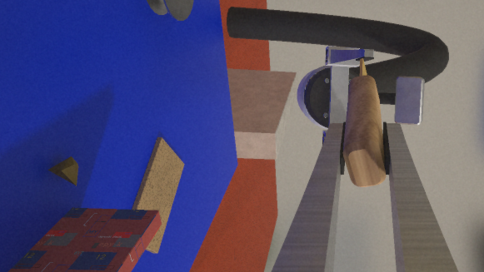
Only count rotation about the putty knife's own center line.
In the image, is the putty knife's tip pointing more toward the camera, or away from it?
Away

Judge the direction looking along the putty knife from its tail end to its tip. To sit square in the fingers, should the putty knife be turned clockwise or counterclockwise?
Clockwise

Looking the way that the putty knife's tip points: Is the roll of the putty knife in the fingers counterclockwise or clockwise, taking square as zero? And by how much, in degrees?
Counterclockwise, 13 degrees

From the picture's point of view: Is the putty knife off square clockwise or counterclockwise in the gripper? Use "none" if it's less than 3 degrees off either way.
Counterclockwise
